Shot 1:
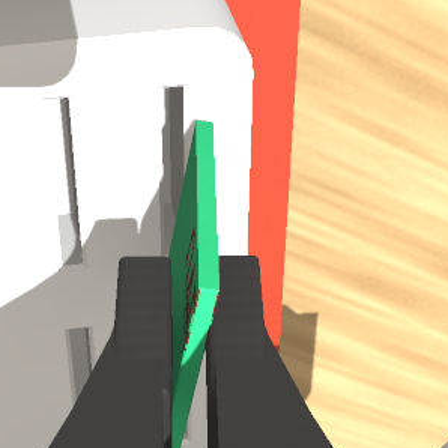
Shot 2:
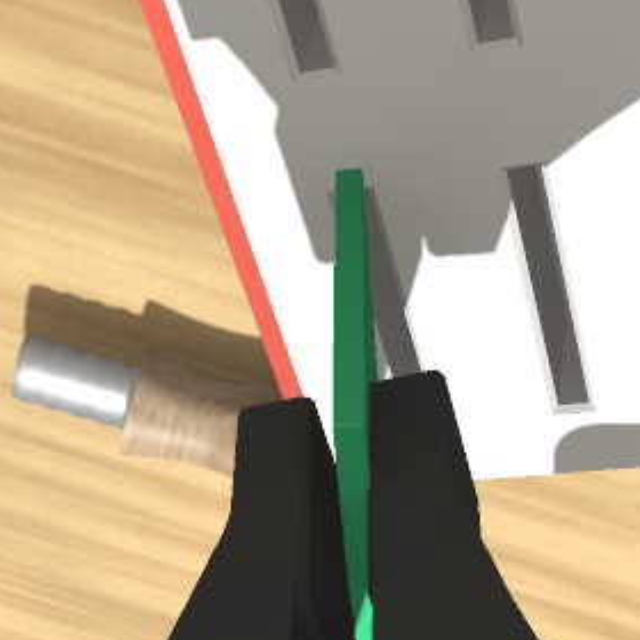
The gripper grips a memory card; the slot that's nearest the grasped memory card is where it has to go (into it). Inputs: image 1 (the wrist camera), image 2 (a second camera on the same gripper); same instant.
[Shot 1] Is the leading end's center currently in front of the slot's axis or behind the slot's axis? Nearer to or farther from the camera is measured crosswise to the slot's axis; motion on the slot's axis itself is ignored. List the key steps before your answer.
Shot 1: leading end at (187, 201), slot at (174, 177)
Shot 2: leading end at (359, 293), slot at (387, 314)
Let g be the gap along the axis, d the offset away from shot 1's camera, and s the offset to the right in shot 1
s ≈ 0.8 mm
In shot 1 it looks 3.4 mm out along the axis: 0.55 g + 0.84 d = 3.4
In shot 2 it looks -1.2 mm out along the axis: 0.64 g - 0.62 d + 0.45 s = -1.2
Solving: g = 0.9 mm, d = 3.5 mm
Answer: Behind
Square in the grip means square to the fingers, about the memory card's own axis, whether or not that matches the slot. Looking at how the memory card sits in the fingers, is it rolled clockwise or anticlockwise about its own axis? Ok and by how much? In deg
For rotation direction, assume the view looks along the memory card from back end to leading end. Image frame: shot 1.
Clockwise, 10°
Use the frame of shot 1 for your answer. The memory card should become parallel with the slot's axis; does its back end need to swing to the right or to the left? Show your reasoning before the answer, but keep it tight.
Leading end at (187, 201)
30 mm back along its center line: (188, 363)
If it were straight, that would be at (233, 355)
The difference has a component of 45.8 px to the left
At about 9.4 px/mm, that's 45.8 / 9.4 = 4.9 mm
Its back end leans asin(4.9 / 30) = 9° that way, so its leading end points to the right
Answer: Right
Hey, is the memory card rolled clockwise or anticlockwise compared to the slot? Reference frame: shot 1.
Clockwise
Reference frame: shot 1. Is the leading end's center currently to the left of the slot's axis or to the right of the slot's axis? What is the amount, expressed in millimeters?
Right, 0.8 mm
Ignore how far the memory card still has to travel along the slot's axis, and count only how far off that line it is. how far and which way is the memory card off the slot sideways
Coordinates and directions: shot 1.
0.8 mm right
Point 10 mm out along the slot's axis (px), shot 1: (187, 222)
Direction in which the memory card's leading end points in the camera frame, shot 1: [0.05, -0.66, 0.75]
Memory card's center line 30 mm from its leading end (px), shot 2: (360, 539)
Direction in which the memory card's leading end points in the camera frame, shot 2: [0.05, -0.66, 0.75]
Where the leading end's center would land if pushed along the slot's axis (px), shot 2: (360, 287)
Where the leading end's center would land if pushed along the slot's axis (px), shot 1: (186, 197)
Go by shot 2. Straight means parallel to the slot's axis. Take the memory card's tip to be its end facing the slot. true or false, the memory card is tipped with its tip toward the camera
false
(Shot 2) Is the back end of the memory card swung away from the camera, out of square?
No
